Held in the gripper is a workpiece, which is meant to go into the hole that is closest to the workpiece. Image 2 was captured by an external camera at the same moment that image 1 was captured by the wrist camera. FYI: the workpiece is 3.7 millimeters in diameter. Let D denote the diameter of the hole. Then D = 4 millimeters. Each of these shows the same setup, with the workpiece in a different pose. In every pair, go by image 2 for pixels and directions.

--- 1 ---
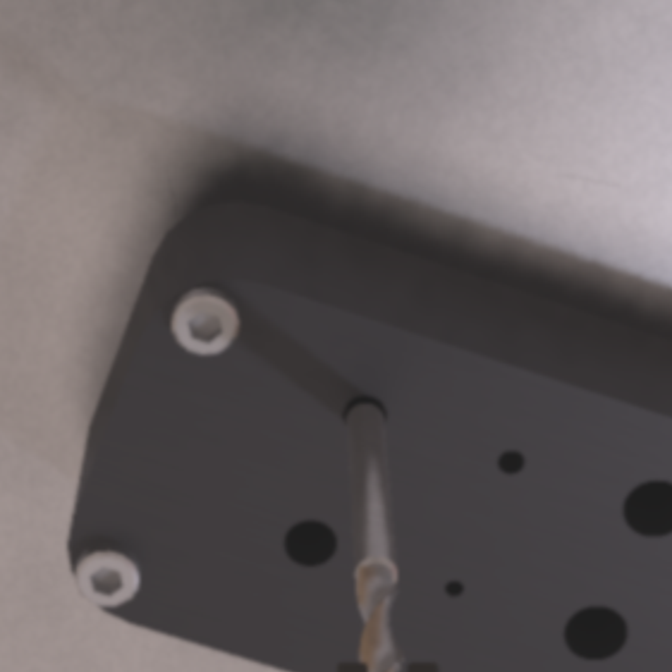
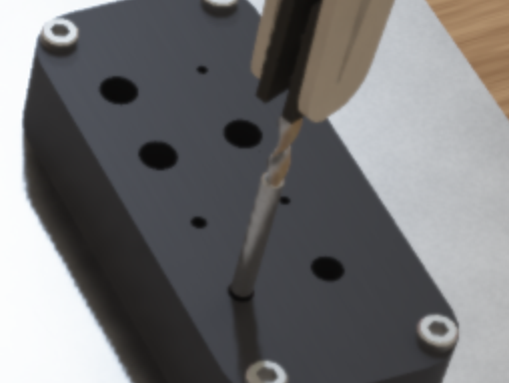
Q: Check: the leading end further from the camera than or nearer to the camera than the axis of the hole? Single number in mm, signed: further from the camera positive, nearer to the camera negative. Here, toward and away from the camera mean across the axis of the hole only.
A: 0.0

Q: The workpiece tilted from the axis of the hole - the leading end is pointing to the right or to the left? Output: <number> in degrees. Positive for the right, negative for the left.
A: 0

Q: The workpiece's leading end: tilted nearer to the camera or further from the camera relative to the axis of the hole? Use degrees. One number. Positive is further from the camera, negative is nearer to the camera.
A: 0

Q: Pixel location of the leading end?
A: [241, 289]

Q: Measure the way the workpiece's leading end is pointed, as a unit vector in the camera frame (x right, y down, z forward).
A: [-0.02, 0.58, 0.81]

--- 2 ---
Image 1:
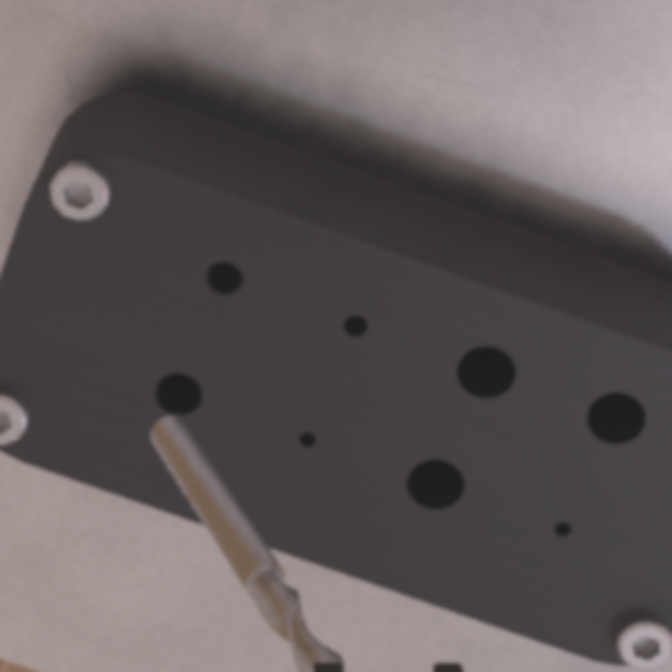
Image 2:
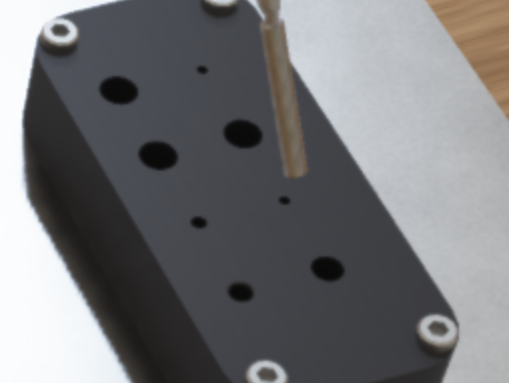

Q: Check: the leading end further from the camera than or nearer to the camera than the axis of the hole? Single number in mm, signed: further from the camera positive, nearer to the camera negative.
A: -0.4

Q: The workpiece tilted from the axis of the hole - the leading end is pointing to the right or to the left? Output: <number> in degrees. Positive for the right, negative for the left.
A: 22

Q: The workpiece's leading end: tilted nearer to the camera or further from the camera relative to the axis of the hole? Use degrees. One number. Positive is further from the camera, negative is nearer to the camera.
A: -14

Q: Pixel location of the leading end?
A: [295, 173]

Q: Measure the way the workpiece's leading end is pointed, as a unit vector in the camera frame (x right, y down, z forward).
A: [0.25, 0.80, 0.54]
